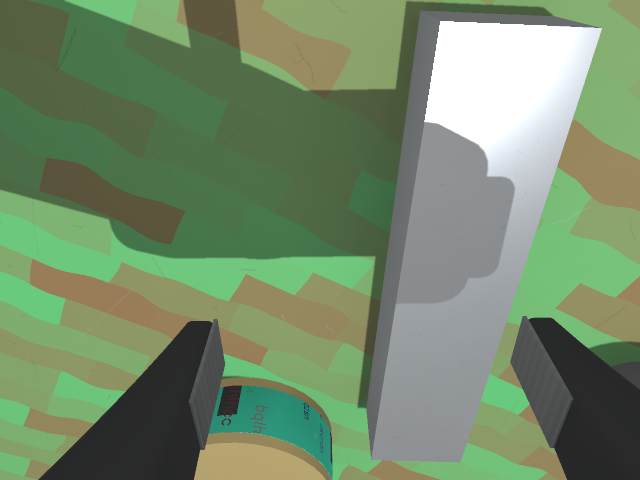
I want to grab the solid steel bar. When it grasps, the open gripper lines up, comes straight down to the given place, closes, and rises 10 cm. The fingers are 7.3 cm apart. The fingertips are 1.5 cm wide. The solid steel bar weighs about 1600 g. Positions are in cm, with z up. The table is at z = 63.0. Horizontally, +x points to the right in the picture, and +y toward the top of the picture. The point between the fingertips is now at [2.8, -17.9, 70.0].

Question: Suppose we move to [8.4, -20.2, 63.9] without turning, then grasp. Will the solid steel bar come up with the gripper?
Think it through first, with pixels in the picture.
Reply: Open fingertips: [404, 275] and [594, 272]
Their height above the table: 0.9 cm
Way in: a finger hits the solid steel bar at [409, 321].
Answer: No
